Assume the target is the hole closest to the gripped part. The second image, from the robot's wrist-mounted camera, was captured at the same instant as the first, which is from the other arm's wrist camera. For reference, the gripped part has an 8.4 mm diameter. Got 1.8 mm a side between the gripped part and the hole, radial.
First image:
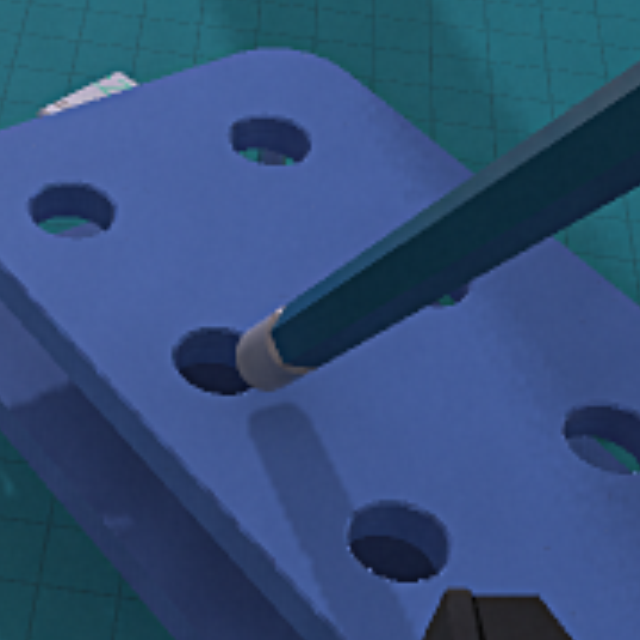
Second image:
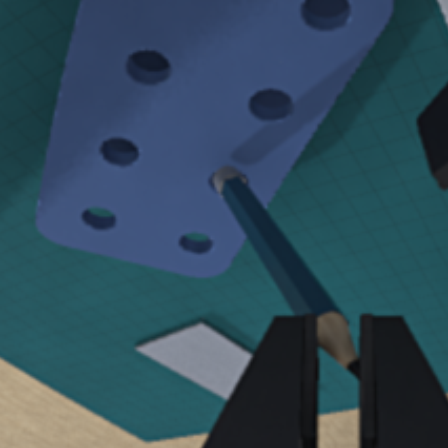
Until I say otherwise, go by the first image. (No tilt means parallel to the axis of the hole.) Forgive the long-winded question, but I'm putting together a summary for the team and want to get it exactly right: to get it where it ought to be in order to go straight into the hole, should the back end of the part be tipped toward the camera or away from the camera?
Away
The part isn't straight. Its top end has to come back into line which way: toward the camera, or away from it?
away
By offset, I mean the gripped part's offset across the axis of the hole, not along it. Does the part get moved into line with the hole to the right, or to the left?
left
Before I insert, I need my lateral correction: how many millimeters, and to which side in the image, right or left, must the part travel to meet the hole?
5.2 mm, left
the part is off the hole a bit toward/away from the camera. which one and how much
toward, 2.0 mm
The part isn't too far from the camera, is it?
No, it isn't.
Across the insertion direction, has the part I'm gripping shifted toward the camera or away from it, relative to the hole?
It has shifted toward the camera.
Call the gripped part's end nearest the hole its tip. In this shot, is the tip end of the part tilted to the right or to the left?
It's tilted to the left.
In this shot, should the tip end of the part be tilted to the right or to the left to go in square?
It should be tilted to the right.
